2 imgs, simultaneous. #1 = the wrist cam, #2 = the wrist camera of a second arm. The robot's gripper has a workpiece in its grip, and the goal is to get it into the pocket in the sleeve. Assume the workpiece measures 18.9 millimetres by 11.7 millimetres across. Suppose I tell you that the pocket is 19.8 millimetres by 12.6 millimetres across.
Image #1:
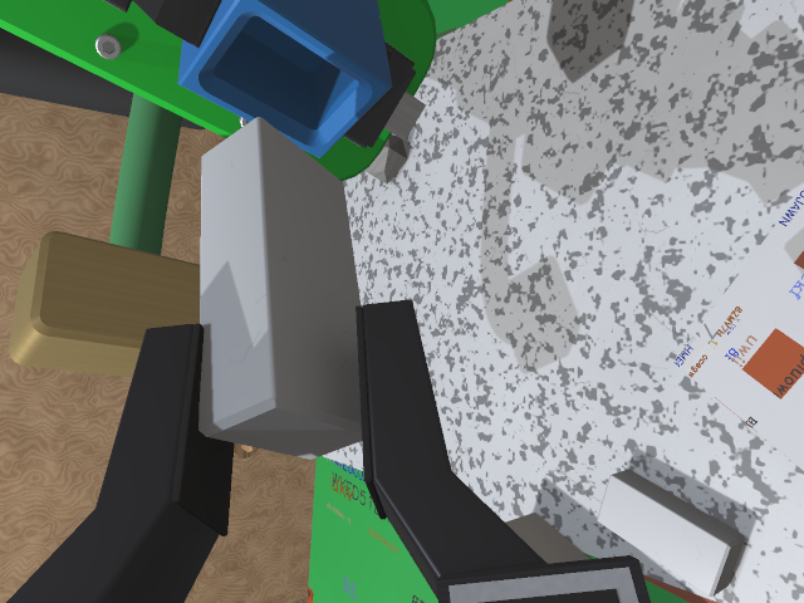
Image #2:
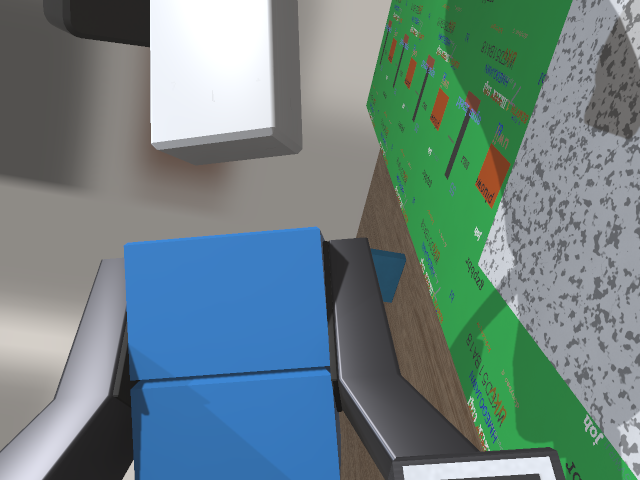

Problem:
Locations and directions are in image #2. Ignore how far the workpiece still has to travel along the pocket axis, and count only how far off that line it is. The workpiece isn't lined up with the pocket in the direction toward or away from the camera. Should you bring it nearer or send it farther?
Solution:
Farther
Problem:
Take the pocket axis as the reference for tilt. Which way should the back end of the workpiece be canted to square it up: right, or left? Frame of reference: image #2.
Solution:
It should be canted left.
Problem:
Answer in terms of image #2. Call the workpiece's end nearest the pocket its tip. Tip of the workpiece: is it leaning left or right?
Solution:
Left.
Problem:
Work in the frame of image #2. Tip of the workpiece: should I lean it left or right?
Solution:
Right.
